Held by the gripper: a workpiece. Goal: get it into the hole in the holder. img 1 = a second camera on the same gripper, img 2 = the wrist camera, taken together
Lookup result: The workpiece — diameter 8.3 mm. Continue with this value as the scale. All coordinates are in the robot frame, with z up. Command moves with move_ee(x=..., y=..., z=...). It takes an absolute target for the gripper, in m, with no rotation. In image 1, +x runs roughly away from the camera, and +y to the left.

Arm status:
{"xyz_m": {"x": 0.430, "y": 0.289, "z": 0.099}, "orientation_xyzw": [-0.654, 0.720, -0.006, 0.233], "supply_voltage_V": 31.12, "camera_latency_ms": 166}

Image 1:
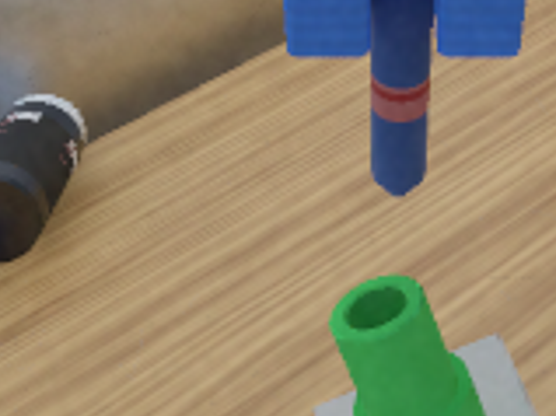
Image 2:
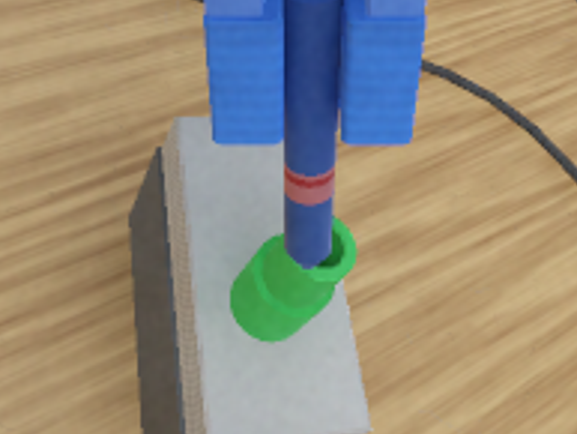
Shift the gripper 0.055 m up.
move_ee(x=0.430, y=0.289, z=0.154)
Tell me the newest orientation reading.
[-0.654, 0.720, -0.006, 0.233]
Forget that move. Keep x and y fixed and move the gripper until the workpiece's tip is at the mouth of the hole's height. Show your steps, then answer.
Now at {"x": 0.430, "y": 0.289, "z": 0.099}
Move by {"x": 0.000, "y": 0.000, "z": -0.012}
x: 0.430 + 0.000 = 0.430
y: 0.289 + 0.000 = 0.289
z: 0.099 - 0.012 = 0.087
=> move_ee(x=0.430, y=0.289, z=0.087)
